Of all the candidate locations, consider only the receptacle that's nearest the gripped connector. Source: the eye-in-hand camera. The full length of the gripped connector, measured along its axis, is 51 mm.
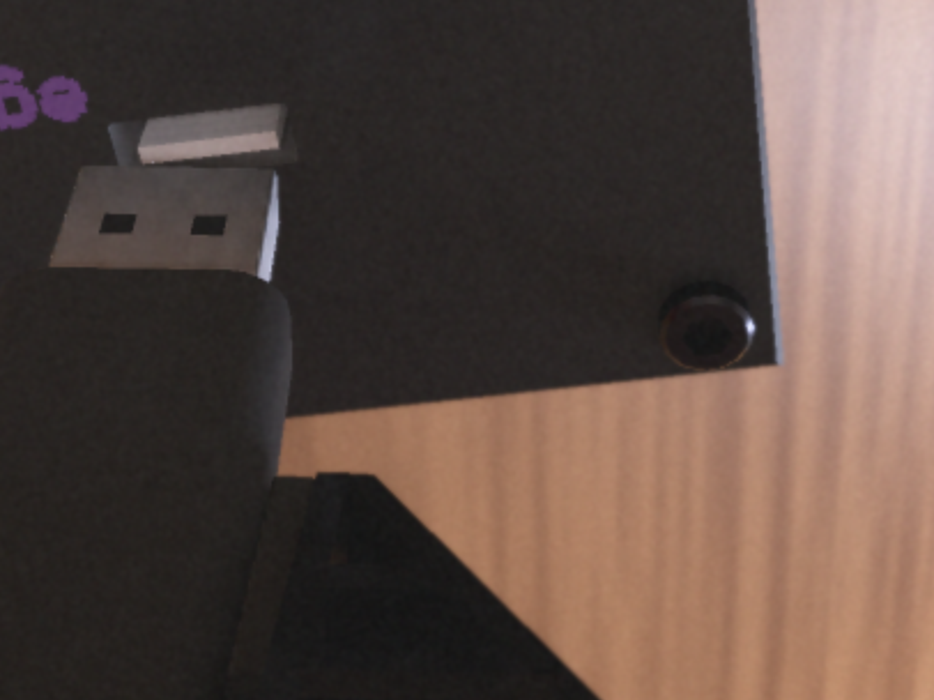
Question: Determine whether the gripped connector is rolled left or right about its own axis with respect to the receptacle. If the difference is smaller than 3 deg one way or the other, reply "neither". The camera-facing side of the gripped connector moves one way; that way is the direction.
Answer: Right
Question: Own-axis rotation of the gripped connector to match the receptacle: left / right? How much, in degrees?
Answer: Left, 9.6 deg
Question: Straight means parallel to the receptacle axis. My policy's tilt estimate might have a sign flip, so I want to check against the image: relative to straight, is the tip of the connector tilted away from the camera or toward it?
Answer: The tip is tilted toward the camera.
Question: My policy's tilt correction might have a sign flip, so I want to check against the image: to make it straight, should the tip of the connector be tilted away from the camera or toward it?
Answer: The tip should be tilted away from the camera.
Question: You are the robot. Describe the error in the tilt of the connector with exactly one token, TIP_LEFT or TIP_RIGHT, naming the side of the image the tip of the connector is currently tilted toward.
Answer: TIP_LEFT
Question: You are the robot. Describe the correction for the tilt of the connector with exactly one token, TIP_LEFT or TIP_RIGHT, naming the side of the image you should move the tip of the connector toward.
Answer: TIP_RIGHT
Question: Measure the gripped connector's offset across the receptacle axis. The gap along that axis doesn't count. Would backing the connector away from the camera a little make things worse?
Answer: No
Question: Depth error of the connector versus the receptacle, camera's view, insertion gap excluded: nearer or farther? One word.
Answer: nearer
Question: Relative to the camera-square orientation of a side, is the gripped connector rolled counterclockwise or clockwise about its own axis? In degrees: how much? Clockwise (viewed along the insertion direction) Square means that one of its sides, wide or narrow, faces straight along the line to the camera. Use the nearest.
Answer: Counterclockwise, 14.6 deg
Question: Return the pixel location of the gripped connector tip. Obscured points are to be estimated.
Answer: (181, 193)
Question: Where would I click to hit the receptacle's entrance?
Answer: (203, 143)
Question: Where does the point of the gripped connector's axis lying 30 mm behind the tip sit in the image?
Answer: (82, 597)
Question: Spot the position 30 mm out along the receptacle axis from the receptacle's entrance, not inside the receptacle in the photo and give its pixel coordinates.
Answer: (112, 455)
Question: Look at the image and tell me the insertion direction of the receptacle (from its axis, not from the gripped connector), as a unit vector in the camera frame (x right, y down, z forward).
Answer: [0.00, -0.46, 0.89]
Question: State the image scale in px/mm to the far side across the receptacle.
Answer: 12.3
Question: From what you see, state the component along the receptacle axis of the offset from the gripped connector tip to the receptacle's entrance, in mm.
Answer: 9.7 mm
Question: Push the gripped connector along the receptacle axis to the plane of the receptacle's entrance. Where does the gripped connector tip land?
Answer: (205, 111)
